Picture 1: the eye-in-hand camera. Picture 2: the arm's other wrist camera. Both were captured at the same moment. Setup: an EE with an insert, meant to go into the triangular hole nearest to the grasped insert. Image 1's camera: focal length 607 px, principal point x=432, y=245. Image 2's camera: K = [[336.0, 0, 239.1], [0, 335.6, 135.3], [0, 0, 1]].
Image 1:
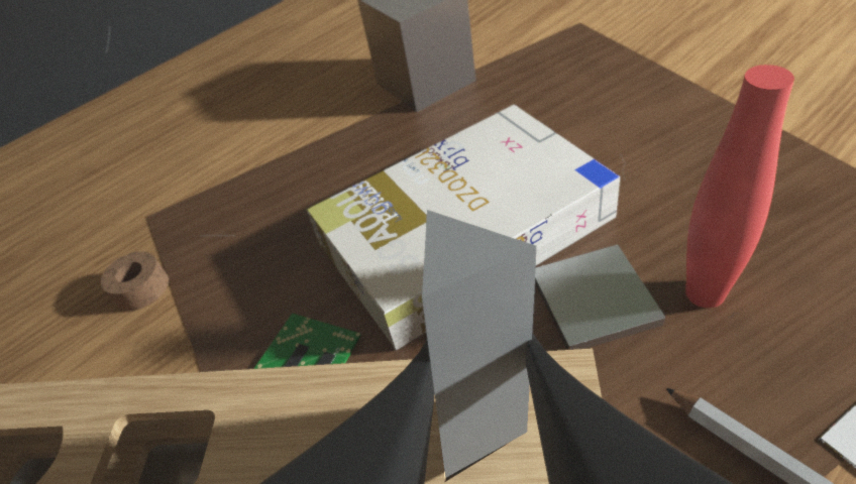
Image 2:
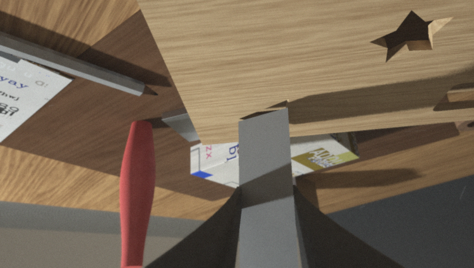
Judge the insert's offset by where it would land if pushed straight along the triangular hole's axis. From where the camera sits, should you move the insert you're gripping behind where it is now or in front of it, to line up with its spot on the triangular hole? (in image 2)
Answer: Behind
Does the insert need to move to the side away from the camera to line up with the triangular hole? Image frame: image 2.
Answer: Yes
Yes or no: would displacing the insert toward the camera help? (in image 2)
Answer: No
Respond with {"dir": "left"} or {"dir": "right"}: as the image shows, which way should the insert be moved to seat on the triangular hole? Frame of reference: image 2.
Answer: {"dir": "right"}
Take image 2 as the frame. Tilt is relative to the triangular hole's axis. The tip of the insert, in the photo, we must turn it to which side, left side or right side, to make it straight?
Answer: left
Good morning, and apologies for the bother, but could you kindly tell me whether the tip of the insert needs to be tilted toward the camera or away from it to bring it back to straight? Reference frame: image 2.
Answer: Away
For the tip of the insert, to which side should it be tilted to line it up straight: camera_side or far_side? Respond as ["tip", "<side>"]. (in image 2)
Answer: ["tip", "far_side"]
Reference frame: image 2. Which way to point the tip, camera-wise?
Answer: Away from the camera.
